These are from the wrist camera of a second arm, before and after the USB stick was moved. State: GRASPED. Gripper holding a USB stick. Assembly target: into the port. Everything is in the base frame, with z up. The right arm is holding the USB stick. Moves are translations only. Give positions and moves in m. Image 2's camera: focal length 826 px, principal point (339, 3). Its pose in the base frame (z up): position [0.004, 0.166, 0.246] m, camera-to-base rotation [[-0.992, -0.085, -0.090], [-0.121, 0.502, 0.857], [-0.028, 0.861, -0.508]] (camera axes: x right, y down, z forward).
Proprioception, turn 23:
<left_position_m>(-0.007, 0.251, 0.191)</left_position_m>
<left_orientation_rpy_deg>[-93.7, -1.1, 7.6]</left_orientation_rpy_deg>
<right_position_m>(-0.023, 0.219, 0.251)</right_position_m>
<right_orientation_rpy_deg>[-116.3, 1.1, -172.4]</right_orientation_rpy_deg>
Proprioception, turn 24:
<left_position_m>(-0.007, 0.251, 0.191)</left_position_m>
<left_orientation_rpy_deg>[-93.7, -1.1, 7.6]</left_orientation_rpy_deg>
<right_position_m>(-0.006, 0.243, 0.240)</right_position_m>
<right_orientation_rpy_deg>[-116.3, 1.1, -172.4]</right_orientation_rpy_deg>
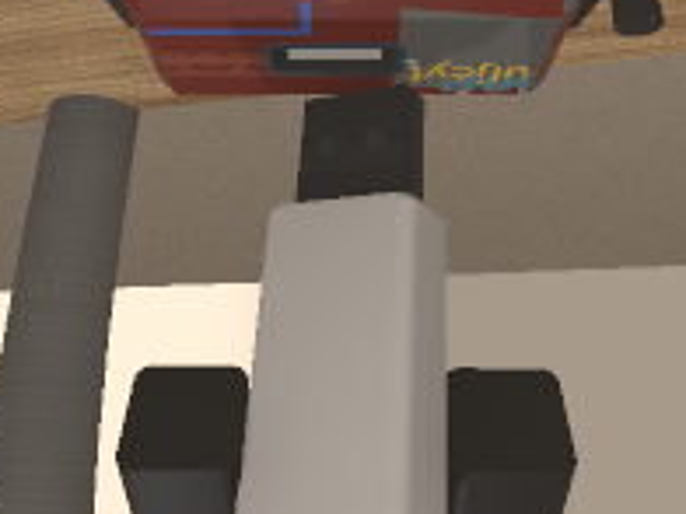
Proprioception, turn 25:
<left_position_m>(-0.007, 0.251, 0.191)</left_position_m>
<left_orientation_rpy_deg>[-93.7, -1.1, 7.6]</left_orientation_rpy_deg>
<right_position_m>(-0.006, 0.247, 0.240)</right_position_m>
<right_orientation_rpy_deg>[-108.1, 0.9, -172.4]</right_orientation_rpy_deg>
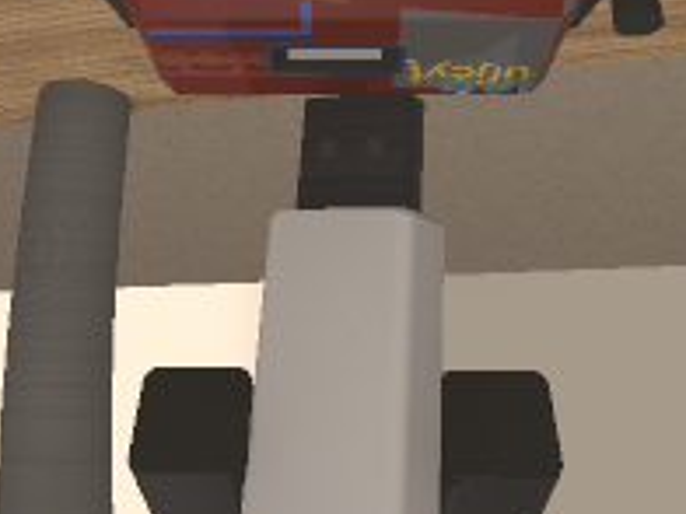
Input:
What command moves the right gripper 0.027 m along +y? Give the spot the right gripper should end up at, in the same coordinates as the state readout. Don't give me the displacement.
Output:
(-0.006, 0.274, 0.240)

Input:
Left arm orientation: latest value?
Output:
[-93.7, -1.1, 7.6]
